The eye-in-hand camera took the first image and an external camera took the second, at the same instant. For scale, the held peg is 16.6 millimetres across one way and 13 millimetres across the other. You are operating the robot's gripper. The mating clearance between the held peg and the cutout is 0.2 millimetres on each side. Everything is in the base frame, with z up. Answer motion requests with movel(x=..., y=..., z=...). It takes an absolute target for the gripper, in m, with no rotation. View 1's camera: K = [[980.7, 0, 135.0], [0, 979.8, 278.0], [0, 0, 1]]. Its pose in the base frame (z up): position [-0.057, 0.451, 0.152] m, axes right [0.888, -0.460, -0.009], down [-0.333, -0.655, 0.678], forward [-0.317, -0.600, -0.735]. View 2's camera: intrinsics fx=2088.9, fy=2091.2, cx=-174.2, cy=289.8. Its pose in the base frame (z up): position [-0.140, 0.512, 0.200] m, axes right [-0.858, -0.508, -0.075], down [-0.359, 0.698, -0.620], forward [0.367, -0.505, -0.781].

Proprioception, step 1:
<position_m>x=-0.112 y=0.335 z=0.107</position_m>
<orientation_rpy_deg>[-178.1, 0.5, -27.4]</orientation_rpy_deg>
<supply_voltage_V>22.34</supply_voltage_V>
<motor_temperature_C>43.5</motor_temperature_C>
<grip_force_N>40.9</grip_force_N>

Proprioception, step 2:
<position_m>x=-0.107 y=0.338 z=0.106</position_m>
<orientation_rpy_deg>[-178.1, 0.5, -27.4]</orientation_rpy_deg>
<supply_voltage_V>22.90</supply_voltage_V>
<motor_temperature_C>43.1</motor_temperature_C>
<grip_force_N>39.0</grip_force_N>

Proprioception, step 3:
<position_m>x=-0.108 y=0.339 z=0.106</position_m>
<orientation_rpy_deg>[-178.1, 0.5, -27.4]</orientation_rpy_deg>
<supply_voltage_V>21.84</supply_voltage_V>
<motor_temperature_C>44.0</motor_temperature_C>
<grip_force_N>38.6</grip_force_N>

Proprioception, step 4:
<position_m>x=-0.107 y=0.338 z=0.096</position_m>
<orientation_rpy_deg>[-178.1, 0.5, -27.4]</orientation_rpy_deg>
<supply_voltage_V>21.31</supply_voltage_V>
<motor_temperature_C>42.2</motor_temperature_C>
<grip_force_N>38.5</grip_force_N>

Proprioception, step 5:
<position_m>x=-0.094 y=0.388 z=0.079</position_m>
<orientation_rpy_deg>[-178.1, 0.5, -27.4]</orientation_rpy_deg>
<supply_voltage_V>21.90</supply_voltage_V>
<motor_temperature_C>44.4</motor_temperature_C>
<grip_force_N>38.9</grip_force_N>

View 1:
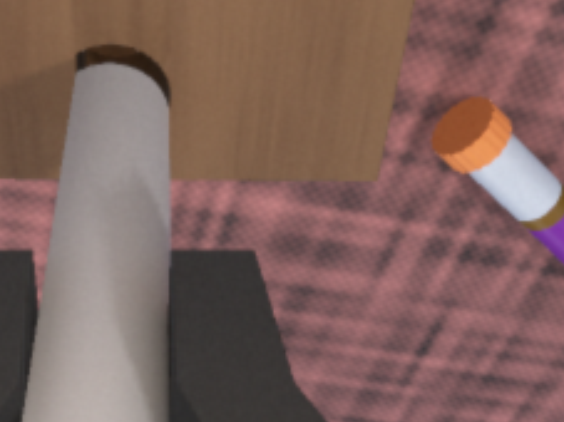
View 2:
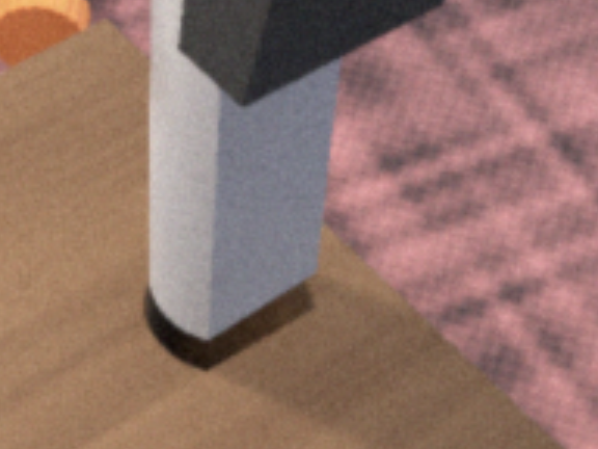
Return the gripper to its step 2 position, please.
movel(x=-0.107, y=0.338, z=0.106)
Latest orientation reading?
[-178.1, 0.5, -27.4]
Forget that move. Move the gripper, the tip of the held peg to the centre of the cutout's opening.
movel(x=-0.094, y=0.388, z=0.074)
